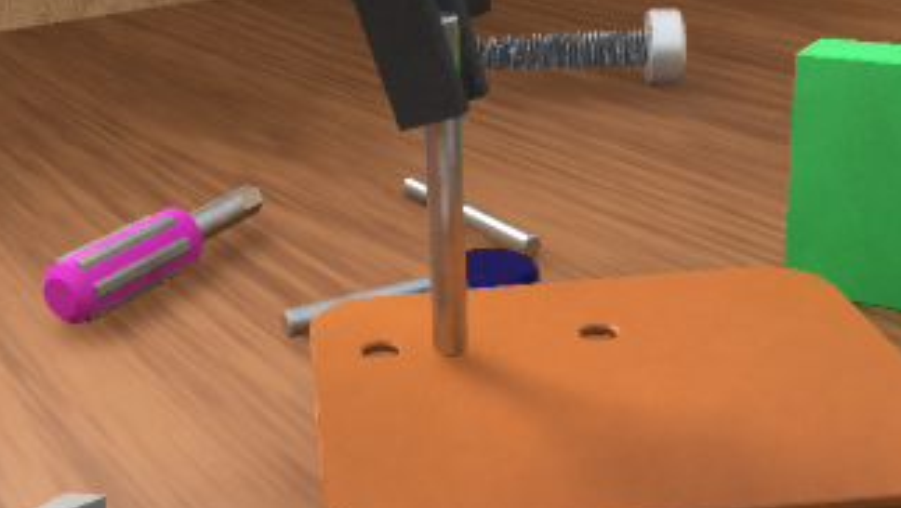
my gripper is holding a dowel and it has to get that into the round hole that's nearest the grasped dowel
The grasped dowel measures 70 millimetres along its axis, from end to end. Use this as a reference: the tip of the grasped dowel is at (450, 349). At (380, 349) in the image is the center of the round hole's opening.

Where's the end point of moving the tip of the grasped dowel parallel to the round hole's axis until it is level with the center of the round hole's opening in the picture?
(451, 354)
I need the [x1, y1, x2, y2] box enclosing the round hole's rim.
[362, 342, 399, 357]
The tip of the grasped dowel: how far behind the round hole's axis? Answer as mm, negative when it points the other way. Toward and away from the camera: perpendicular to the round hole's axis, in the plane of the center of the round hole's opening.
-4
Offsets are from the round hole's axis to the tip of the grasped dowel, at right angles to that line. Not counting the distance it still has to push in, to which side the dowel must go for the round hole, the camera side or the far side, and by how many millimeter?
To the far side, 4 mm.
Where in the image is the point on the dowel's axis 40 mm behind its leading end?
(443, 166)
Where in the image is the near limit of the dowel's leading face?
(451, 355)
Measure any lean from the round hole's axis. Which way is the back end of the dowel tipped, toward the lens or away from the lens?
Toward the lens
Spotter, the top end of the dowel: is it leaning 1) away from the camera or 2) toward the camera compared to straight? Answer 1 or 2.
2
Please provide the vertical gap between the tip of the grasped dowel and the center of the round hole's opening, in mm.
1 mm
